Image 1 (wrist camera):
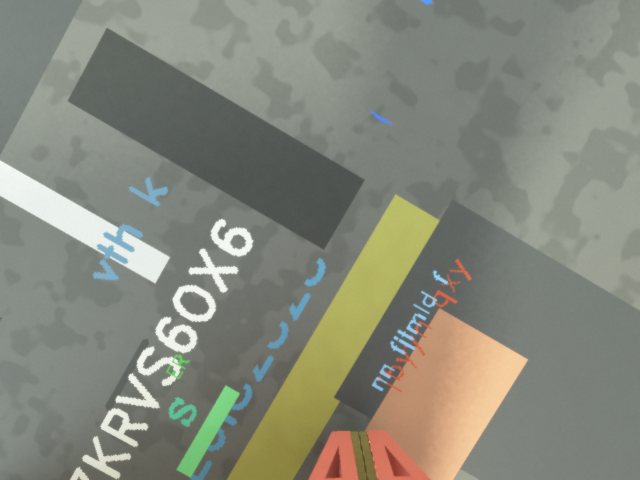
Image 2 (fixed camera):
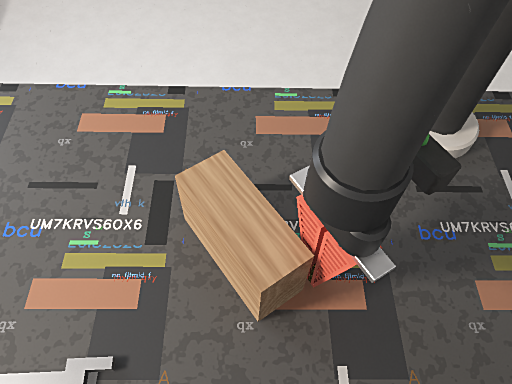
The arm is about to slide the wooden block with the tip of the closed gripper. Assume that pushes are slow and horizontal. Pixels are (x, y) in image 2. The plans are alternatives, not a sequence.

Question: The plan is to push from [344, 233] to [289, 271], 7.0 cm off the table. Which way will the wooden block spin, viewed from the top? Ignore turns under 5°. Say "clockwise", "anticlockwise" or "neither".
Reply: clockwise

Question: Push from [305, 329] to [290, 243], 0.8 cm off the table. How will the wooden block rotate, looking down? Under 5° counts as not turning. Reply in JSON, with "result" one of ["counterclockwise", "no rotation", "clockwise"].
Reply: {"result": "counterclockwise"}

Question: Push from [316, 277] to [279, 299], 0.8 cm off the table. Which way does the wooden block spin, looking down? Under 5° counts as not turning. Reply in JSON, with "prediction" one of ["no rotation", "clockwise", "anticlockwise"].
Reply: {"prediction": "clockwise"}

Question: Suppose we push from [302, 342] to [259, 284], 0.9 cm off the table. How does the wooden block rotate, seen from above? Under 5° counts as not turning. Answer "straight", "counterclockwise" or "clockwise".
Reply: straight

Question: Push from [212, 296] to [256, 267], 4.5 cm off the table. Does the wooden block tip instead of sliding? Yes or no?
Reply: No

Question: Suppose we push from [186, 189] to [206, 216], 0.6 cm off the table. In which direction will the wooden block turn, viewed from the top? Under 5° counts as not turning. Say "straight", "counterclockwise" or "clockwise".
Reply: straight

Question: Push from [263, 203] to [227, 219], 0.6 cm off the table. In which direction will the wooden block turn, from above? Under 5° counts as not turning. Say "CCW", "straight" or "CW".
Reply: CCW

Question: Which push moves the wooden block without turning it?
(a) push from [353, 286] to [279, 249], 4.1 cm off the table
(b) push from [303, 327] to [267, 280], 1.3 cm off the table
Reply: (b)

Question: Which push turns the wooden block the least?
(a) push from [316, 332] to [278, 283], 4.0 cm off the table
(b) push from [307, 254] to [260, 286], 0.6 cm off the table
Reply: (a)
